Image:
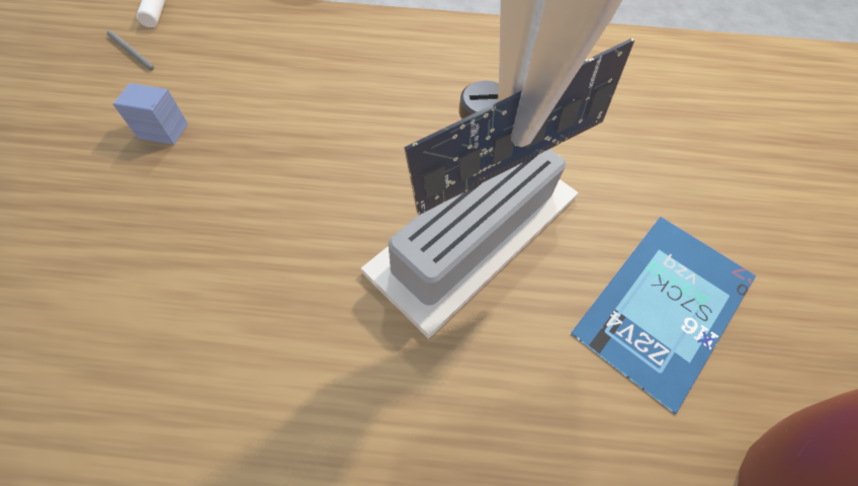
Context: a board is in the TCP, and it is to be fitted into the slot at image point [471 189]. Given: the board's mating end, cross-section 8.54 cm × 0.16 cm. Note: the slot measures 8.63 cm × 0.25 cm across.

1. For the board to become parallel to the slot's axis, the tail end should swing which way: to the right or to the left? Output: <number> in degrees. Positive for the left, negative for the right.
-5
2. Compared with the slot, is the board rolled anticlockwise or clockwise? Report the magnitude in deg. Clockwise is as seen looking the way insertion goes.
17° clockwise
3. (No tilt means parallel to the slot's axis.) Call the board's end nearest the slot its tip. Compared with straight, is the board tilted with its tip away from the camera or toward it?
It's tilted with its tip away from the camera.
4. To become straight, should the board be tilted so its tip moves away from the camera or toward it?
It should be tilted so its tip moves toward the camera.
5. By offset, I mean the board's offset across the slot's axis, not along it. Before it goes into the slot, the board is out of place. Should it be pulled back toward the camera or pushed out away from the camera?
Pushed out
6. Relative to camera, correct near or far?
Far
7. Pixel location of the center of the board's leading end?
[512, 166]
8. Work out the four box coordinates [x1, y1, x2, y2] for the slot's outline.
[409, 144, 526, 240]
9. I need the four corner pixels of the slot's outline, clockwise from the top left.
[409, 236], [522, 144], [526, 147], [413, 240]
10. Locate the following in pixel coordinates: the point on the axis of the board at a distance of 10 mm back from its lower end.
[515, 149]
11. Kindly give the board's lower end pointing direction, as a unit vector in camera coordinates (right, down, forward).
[0.09, 0.45, 0.89]
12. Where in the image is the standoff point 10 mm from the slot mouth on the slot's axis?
[474, 176]
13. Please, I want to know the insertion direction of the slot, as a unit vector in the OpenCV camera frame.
[-0.02, 0.51, 0.86]
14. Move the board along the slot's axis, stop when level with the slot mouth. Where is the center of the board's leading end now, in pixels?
[495, 223]
